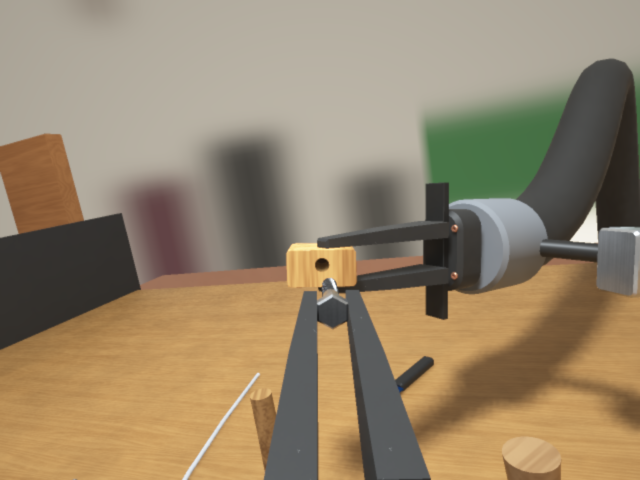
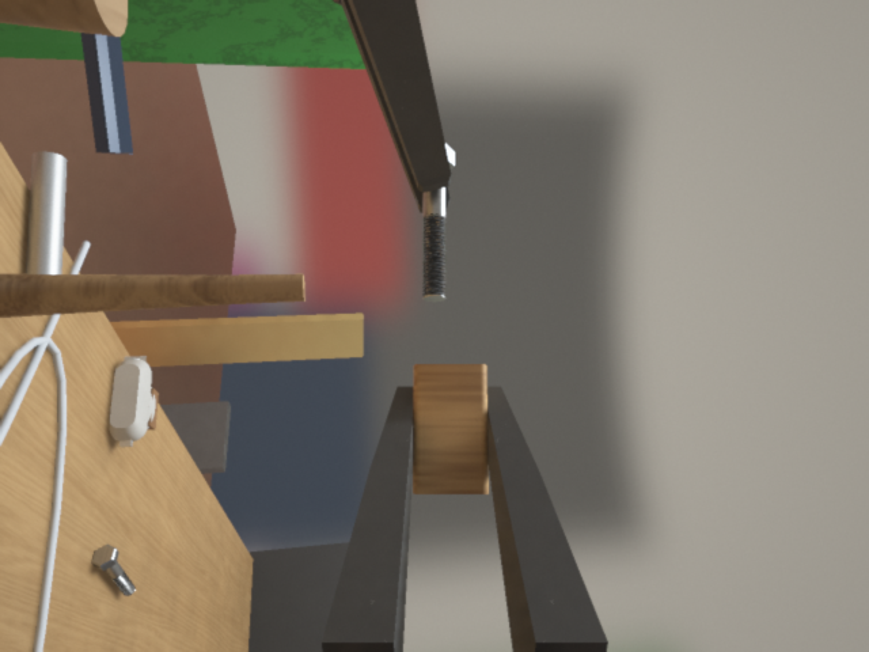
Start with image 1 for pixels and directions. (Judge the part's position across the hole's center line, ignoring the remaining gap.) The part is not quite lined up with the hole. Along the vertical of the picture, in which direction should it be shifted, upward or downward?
Upward

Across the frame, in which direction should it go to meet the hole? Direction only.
left

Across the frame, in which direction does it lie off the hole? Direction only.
right
